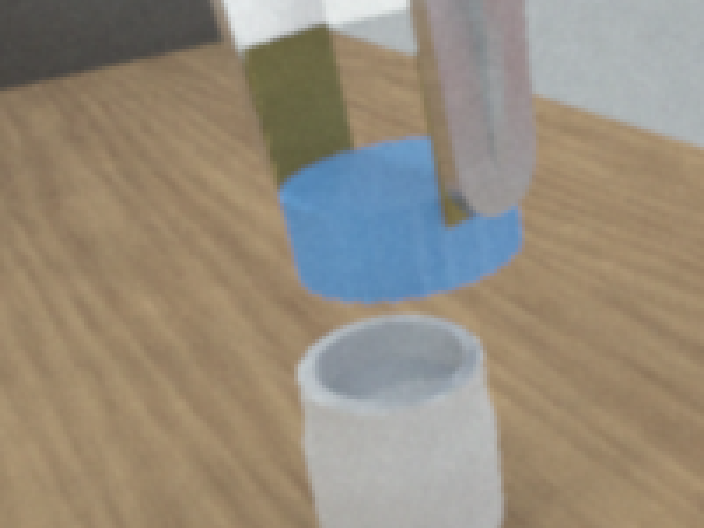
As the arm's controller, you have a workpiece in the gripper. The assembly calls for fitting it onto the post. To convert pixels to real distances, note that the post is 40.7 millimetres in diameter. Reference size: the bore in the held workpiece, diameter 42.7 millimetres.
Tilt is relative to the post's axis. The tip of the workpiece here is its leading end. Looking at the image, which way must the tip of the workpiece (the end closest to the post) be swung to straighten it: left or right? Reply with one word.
left
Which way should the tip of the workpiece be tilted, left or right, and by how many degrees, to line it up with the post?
Left, 3 degrees
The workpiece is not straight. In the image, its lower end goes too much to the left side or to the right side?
right
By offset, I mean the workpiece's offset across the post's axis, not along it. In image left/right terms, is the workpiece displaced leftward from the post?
No
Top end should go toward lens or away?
toward
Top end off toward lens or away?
away
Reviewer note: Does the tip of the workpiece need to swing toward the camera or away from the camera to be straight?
The tip needs to swing 3° away from the camera.
